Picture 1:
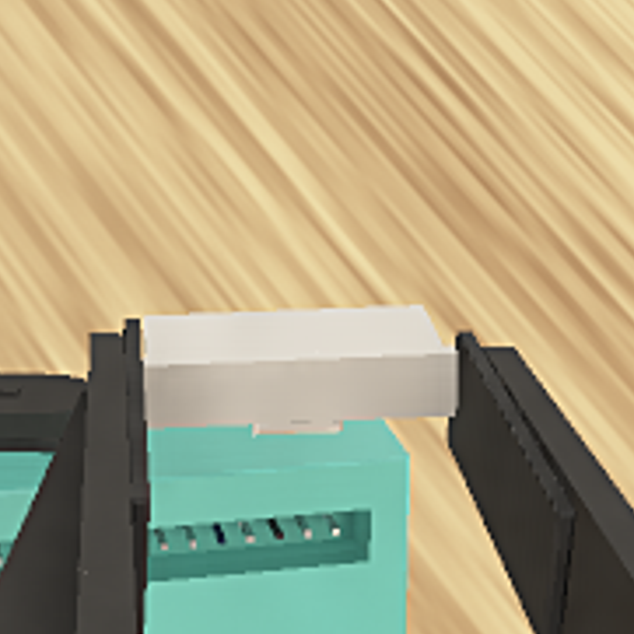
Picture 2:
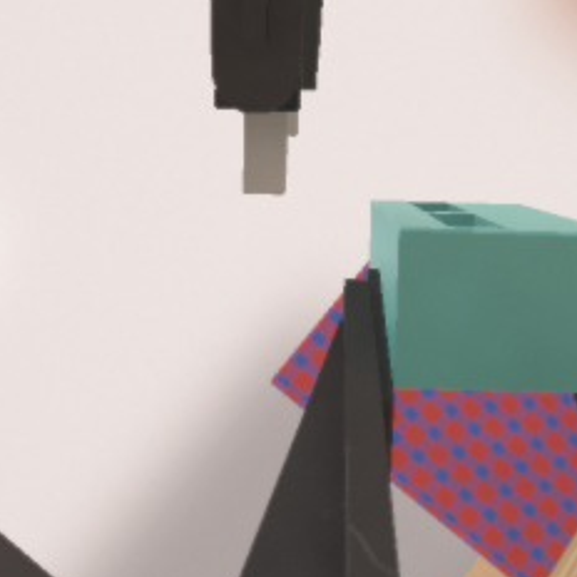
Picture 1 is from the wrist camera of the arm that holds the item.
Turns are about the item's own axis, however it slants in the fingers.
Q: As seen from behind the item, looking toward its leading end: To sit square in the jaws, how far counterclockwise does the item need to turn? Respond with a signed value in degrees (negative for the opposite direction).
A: -5
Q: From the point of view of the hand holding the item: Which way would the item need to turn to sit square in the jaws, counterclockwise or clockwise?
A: Clockwise
